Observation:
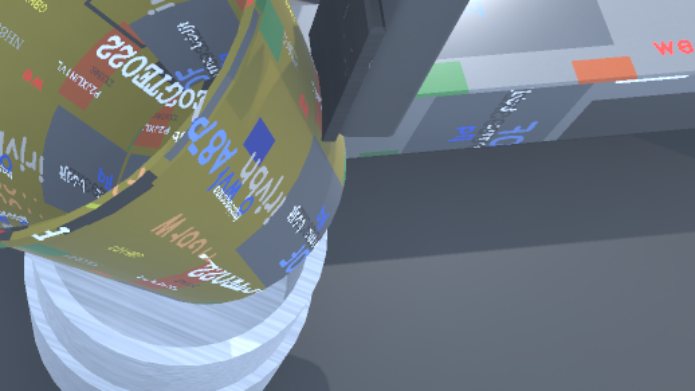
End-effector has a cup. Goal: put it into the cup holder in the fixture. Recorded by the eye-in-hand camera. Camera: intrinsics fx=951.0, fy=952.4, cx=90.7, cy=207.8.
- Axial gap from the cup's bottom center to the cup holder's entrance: 11.5 mm
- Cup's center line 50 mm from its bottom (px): [47, 23]
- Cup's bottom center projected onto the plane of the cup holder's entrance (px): [213, 211]
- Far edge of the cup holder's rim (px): [204, 109]
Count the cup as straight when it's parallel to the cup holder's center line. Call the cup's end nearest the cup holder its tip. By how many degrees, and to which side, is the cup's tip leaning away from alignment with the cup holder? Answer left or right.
32 degrees, right
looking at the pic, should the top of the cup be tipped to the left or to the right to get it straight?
right
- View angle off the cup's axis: 36 degrees
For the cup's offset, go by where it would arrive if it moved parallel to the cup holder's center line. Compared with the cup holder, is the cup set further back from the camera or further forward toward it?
Further back
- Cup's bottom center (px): [221, 182]
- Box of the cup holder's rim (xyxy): [45, 106, 309, 347]
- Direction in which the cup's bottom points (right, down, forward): [0.54, 0.38, 0.75]
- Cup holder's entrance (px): [177, 219]
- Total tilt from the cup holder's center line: 33 degrees
